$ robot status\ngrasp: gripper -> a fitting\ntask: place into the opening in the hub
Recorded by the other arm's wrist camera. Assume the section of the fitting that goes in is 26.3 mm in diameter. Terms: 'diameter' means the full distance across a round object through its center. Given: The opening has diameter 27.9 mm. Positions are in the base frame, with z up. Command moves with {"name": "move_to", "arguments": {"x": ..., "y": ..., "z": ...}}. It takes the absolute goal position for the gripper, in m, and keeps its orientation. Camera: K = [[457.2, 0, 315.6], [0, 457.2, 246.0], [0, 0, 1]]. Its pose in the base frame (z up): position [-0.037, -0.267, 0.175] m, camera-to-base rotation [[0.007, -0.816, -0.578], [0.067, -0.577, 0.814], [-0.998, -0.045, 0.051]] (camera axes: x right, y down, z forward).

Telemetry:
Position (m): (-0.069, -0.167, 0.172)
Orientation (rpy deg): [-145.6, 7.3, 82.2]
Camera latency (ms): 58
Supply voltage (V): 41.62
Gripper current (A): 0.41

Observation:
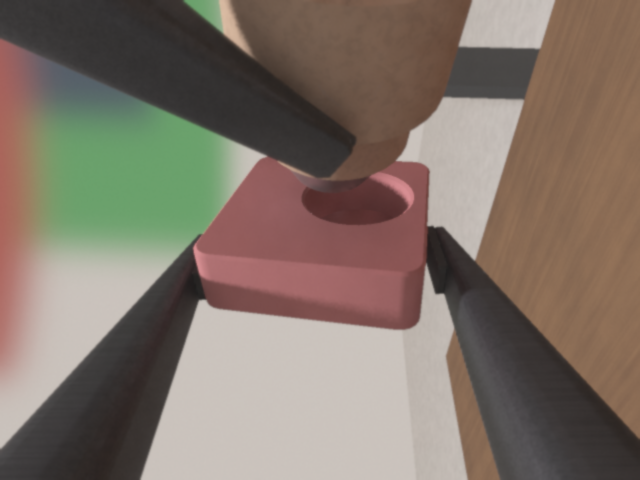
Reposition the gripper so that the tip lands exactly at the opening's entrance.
{"name": "move_to", "arguments": {"x": -0.076, "y": -0.171, "z": 0.165}}
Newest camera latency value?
58 ms
